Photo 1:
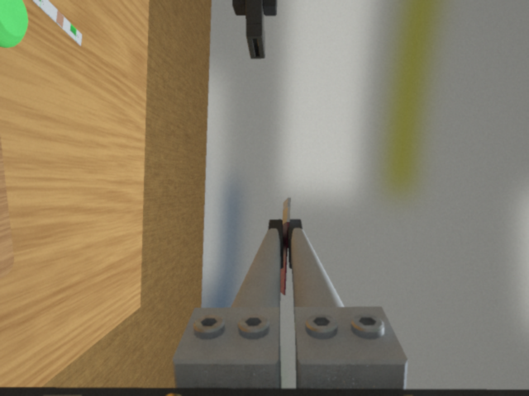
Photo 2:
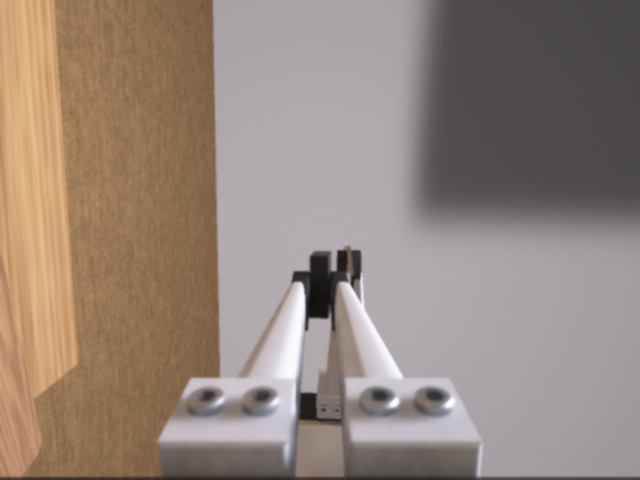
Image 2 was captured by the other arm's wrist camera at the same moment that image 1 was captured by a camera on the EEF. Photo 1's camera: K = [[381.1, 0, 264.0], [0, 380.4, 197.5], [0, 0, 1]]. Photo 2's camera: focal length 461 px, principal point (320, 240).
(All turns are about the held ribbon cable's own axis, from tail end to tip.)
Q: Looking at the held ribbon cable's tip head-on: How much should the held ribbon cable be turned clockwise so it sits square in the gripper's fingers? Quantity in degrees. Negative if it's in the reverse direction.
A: 7.5
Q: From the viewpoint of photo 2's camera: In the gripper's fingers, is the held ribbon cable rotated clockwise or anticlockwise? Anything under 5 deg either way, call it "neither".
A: anticlockwise
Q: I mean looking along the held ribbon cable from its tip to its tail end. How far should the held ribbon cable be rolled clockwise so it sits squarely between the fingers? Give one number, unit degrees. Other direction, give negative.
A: 7.5
